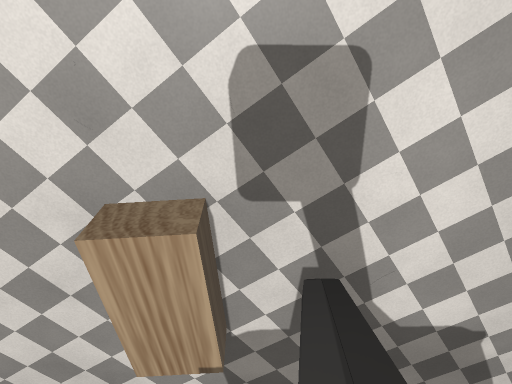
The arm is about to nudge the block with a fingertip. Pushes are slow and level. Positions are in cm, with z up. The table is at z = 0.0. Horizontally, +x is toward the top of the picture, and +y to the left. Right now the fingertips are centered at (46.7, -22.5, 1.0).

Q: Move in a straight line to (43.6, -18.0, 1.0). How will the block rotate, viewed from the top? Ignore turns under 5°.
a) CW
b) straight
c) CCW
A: a
